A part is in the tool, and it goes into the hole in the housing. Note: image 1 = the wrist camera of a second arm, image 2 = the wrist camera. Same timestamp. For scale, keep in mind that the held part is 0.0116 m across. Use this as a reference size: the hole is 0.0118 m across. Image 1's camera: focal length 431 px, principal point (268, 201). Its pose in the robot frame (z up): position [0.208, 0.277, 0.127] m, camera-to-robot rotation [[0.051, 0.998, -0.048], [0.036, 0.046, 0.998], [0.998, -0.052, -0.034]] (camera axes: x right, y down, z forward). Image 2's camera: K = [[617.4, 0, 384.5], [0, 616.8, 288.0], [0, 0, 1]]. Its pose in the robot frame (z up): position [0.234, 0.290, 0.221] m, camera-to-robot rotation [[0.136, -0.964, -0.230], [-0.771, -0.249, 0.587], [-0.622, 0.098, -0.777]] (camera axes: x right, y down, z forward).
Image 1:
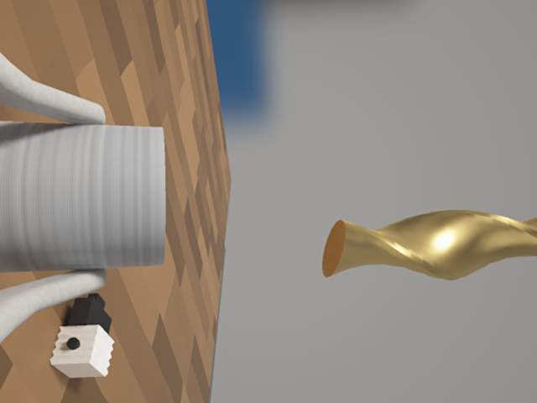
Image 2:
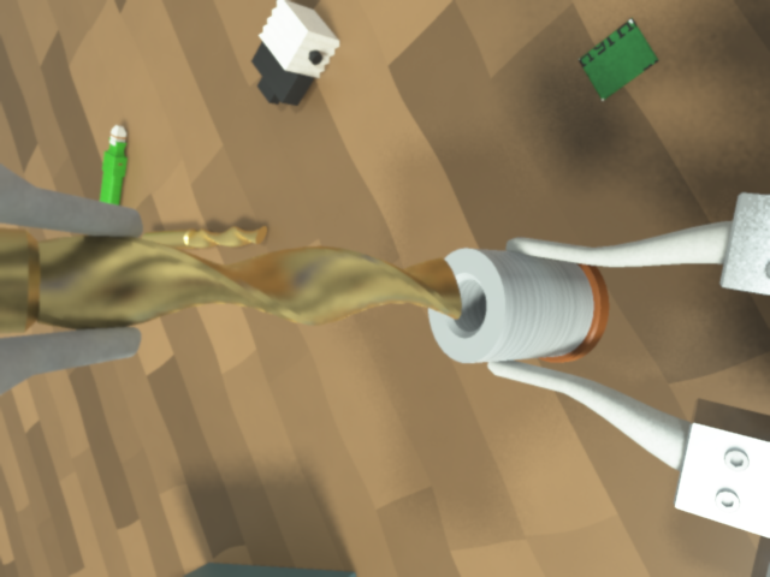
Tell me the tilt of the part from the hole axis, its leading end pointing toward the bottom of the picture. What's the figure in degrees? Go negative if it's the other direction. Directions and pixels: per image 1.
0

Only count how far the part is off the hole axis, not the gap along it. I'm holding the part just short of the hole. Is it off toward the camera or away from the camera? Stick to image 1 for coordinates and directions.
It's off toward the camera.

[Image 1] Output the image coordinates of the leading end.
(333, 249)

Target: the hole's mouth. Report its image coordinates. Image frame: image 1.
(162, 196)

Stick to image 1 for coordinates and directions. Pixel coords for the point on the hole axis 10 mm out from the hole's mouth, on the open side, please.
(216, 196)

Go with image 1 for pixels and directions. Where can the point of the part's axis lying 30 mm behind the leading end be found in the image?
(494, 242)

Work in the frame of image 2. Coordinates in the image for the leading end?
(447, 287)

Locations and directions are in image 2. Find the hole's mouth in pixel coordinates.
(463, 305)

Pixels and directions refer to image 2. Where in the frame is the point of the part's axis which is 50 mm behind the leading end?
(131, 282)

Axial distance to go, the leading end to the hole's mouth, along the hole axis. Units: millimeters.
24.3 mm

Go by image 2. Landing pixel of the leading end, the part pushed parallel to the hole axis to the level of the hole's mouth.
(546, 289)

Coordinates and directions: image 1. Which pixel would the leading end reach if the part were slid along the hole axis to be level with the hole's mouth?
(168, 256)

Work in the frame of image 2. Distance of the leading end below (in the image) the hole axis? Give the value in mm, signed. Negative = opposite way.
-3.4

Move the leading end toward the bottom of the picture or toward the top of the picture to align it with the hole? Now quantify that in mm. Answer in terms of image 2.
down, 3.4 mm
